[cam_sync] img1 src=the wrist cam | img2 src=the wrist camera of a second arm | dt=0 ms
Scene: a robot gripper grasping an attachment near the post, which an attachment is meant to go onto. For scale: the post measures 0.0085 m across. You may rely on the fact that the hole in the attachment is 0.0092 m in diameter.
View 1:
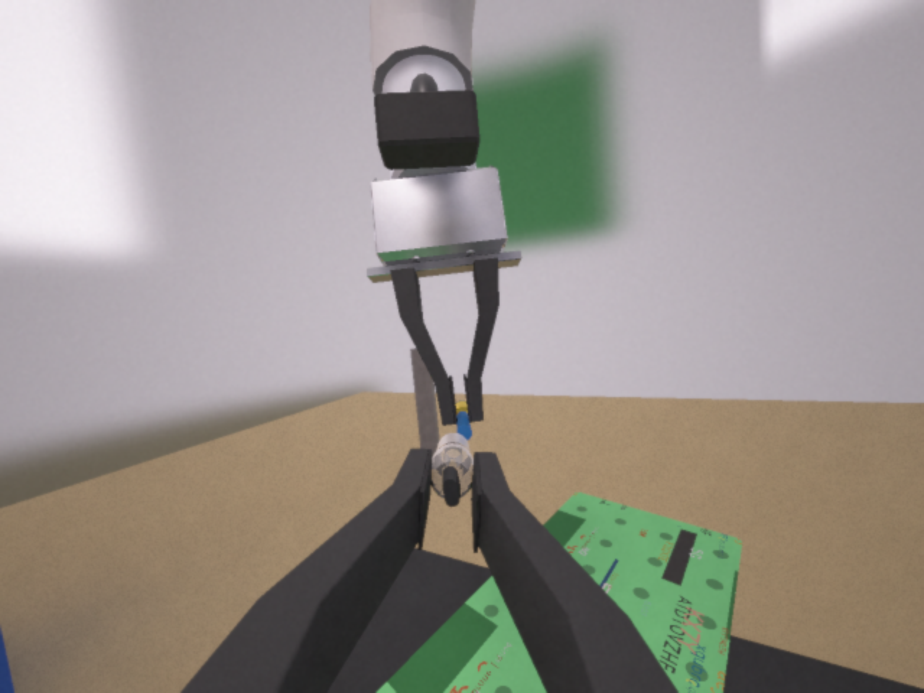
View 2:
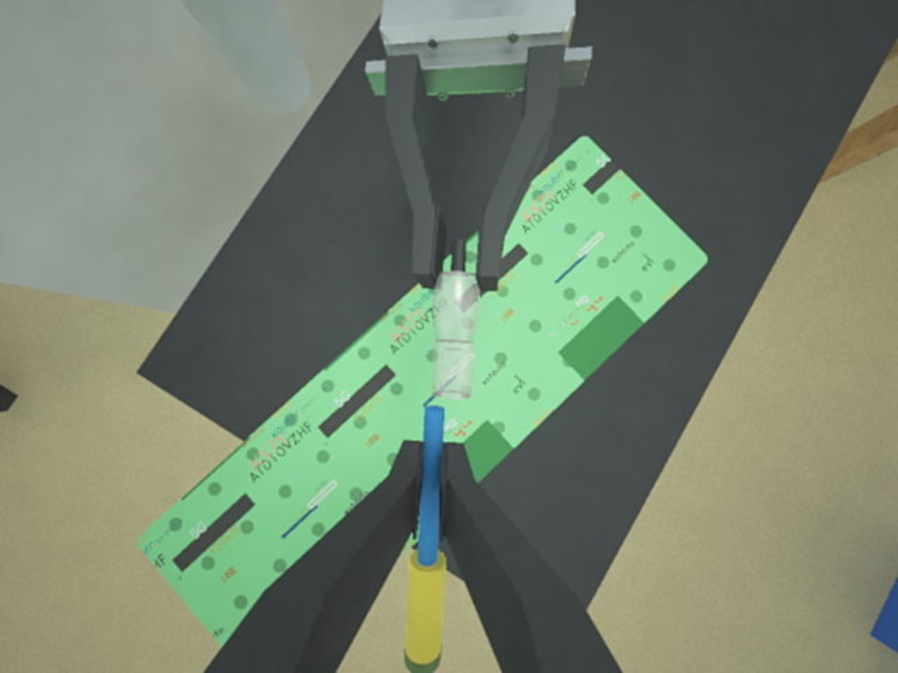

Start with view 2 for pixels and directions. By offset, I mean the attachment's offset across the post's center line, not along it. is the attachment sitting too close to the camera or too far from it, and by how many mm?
too far from the camera, 6.8 mm
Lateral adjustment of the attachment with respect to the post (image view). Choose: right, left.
Left
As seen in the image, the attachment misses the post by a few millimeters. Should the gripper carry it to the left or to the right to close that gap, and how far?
To the left, 6.7 mm
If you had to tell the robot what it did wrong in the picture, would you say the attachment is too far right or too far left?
I'd say it's too far right.
